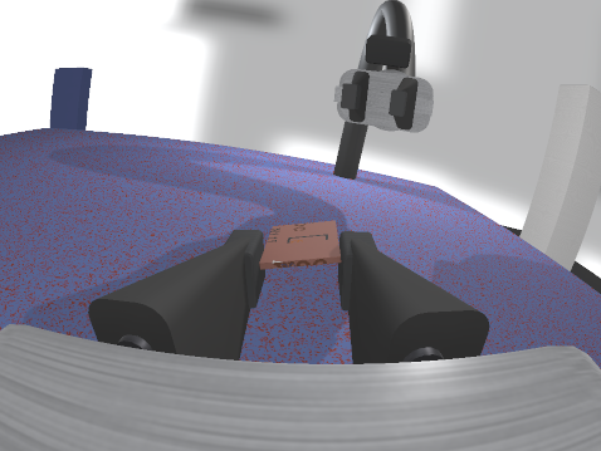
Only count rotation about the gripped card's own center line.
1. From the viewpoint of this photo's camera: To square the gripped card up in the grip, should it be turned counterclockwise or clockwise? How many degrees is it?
7° clockwise
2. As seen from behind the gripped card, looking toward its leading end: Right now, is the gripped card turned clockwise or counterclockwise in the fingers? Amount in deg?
7° counterclockwise
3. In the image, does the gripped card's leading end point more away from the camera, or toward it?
away
